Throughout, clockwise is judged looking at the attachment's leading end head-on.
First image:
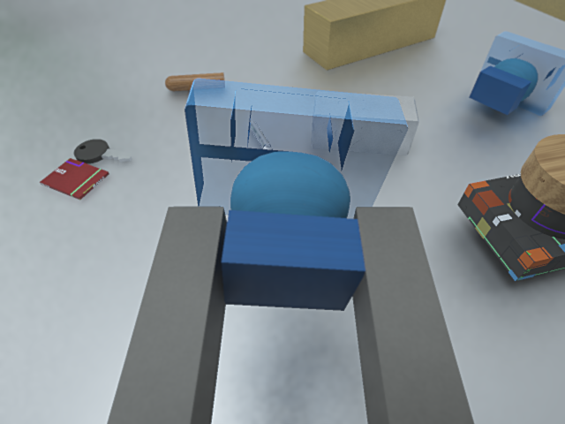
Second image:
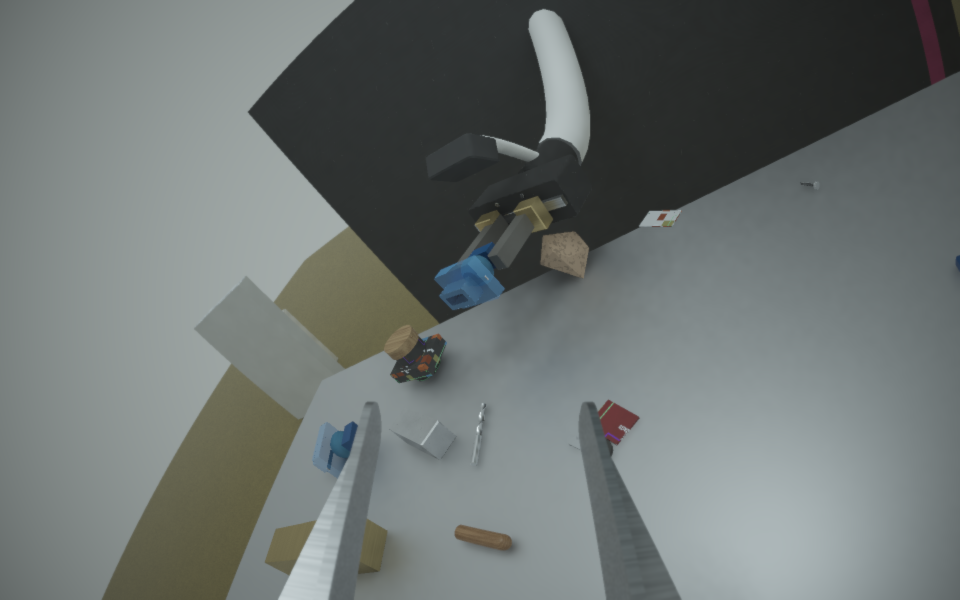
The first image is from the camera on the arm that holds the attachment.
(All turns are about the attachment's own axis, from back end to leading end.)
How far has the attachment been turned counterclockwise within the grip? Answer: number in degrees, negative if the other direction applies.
6
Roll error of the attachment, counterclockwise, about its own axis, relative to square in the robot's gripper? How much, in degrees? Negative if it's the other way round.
6
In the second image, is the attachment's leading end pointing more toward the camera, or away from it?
toward
